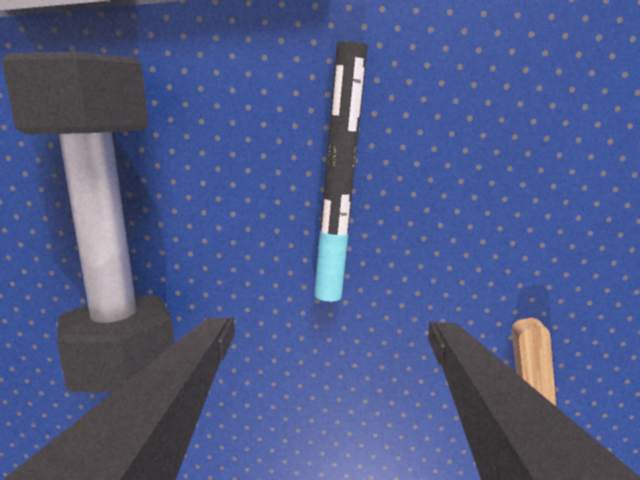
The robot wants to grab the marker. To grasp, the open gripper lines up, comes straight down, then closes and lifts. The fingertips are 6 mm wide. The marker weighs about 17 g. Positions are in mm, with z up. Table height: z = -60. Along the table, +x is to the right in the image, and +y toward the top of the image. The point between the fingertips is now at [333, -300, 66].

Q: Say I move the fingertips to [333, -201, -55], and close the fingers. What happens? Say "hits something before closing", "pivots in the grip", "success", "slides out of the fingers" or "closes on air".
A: success

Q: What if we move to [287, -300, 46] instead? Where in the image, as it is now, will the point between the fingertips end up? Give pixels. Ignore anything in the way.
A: [207, 301]

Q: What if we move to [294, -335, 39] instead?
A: [234, 372]

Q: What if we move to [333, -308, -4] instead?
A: [332, 275]

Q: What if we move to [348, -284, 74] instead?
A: [382, 290]

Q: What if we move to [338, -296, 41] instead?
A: [345, 286]

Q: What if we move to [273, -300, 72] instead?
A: [143, 333]
